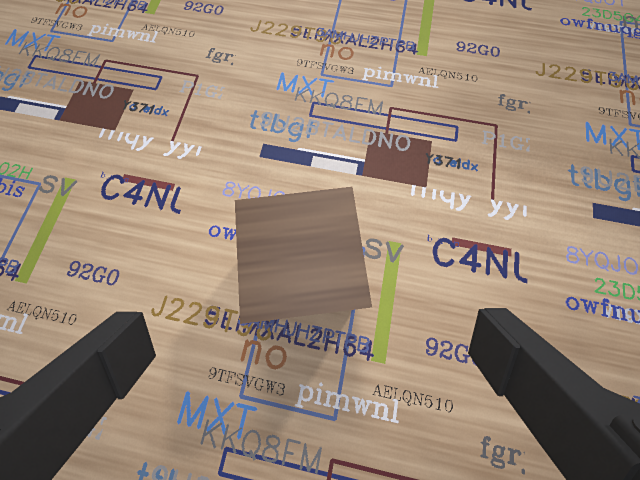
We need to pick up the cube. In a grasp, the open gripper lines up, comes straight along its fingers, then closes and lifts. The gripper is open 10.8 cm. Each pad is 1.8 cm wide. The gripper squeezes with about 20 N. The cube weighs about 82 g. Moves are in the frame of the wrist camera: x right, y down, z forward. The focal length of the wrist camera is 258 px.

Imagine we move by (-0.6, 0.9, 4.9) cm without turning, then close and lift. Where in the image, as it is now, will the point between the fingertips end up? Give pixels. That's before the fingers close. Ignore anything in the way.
(303, 315)

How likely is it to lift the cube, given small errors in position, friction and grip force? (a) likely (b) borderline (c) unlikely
a

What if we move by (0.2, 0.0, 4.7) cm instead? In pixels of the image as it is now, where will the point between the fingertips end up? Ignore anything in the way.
(318, 300)

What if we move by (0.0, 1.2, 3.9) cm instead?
(313, 328)

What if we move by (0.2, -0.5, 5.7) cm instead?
(317, 287)

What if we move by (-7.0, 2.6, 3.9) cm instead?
(169, 356)

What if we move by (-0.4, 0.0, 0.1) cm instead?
(298, 332)

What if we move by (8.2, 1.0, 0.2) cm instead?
(550, 359)

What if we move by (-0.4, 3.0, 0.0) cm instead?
(300, 421)
